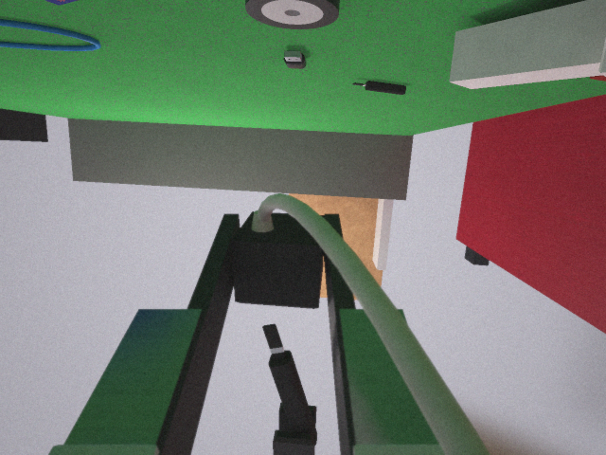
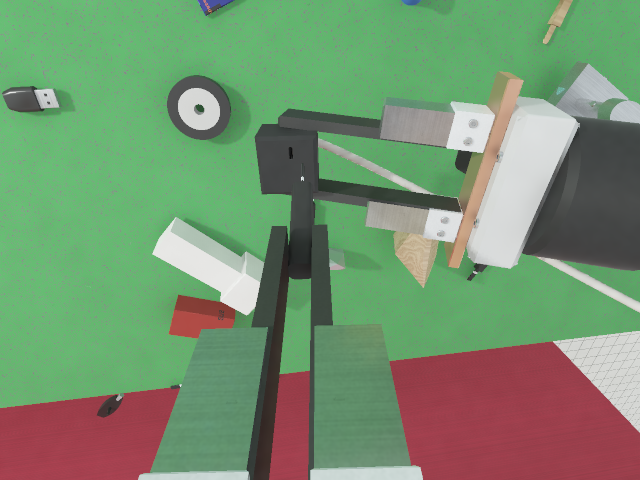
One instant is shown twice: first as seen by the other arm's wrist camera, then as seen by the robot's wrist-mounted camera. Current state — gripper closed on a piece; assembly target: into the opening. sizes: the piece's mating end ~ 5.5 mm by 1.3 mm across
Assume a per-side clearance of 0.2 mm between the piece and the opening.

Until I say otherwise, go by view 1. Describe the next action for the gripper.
Tilt the piece's tail end 15° to the left and 5° further from the camera, pivoting on its tip. Shift the piece 1 mm to the left and 7 mm further from the camera. Then slide it straight in.
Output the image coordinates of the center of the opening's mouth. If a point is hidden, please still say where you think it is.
(264, 288)
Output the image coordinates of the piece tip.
(268, 325)
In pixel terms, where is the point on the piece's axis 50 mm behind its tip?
(301, 423)
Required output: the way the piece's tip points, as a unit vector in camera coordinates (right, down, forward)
[-0.25, -0.92, -0.31]
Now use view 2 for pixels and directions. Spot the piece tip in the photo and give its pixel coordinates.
(302, 167)
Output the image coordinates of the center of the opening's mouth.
(290, 153)
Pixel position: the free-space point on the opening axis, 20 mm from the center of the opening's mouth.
(286, 168)
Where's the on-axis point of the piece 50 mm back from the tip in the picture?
(301, 251)
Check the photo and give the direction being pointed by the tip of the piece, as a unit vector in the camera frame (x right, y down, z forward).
[-0.02, -0.74, 0.68]
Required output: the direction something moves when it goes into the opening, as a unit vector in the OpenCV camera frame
[0.02, -0.52, 0.85]
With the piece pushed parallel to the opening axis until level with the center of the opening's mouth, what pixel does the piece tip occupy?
(304, 158)
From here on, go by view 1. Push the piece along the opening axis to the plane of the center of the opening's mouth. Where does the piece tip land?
(268, 298)
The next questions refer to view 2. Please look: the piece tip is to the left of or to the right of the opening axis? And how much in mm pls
right, 7 mm
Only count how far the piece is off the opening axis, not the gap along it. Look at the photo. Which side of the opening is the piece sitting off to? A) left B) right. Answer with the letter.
B
